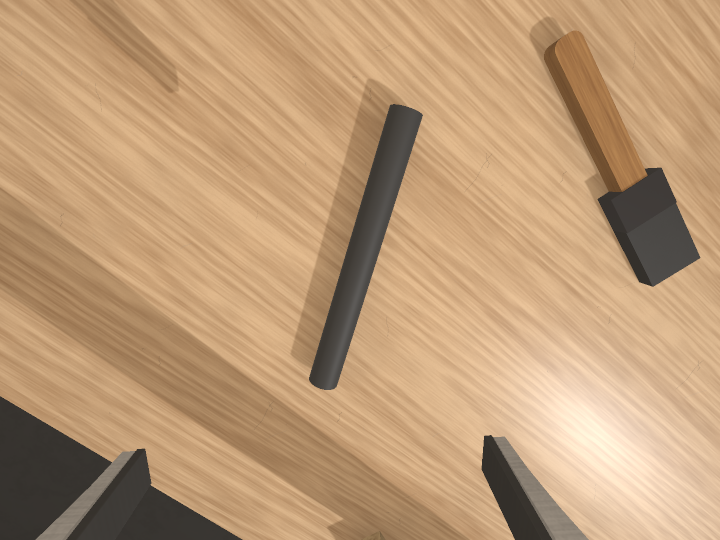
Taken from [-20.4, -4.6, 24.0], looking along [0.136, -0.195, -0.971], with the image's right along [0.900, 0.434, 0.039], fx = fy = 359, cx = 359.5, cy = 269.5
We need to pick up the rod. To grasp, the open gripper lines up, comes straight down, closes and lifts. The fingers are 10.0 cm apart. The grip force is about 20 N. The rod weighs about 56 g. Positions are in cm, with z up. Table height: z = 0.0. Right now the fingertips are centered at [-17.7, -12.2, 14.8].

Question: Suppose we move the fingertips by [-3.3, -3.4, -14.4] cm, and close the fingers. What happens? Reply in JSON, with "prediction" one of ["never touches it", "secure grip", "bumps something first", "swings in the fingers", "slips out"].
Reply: {"prediction": "bumps something first"}

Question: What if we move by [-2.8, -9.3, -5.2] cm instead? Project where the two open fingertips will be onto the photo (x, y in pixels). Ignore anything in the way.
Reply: [87, 512] and [298, 502]

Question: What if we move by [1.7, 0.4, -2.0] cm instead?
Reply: [229, 430] and [507, 420]

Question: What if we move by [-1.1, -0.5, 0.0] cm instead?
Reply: [107, 465] and [443, 451]
